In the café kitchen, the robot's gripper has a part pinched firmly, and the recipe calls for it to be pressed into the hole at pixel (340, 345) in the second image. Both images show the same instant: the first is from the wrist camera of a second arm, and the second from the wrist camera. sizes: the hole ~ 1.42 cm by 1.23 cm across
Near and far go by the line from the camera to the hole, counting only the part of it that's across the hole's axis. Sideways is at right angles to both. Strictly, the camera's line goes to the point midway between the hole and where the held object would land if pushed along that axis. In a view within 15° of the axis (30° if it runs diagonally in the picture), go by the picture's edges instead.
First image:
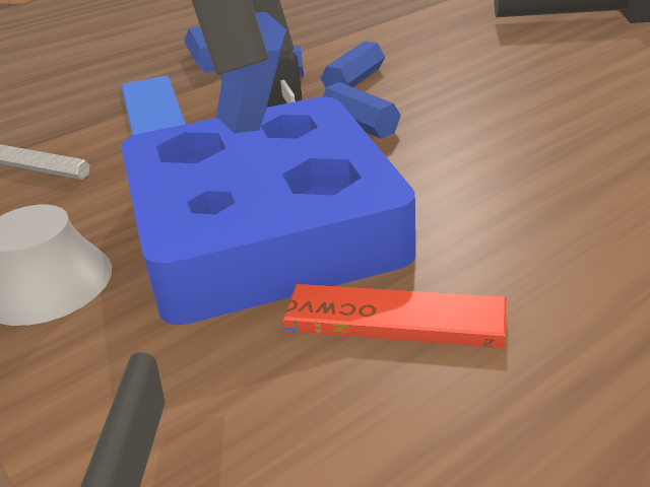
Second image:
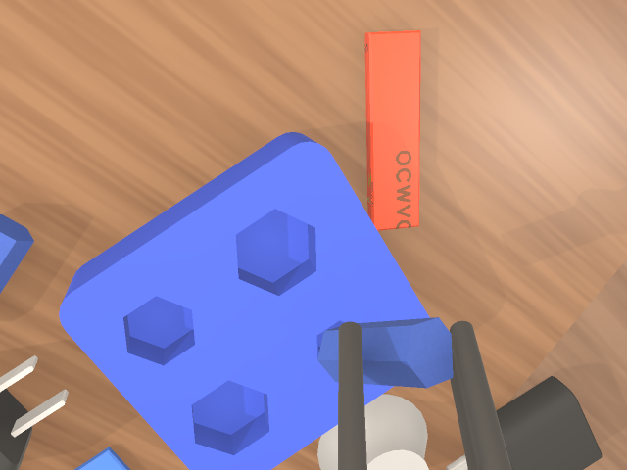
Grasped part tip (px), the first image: (241,113)
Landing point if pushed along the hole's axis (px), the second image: (318,311)
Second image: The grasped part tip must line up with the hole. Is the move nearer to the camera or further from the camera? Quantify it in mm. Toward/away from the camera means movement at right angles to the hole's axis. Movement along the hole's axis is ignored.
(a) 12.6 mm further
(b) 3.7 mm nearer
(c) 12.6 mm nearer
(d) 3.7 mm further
a
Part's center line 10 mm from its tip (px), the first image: (246,90)
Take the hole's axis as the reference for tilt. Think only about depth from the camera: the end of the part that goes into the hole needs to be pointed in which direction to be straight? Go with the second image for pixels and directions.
Toward the camera
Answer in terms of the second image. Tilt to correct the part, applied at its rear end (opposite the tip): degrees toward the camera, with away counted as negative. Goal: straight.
-12.3°
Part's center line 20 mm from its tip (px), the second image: (395,352)
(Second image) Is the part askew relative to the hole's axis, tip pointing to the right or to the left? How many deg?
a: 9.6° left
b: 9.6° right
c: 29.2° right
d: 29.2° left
d
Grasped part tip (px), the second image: (341,352)
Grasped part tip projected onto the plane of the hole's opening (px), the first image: (253,191)
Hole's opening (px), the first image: (210,201)
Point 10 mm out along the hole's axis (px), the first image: (204,170)
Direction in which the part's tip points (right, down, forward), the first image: [-0.23, 0.47, 0.85]
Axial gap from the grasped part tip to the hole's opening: 24.7 mm
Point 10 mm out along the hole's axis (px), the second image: (350,361)
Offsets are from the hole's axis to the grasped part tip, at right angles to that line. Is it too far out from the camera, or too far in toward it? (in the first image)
Too far out from the camera, 1.2 mm.
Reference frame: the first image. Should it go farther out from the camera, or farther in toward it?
Farther in toward the camera, 1.2 mm.
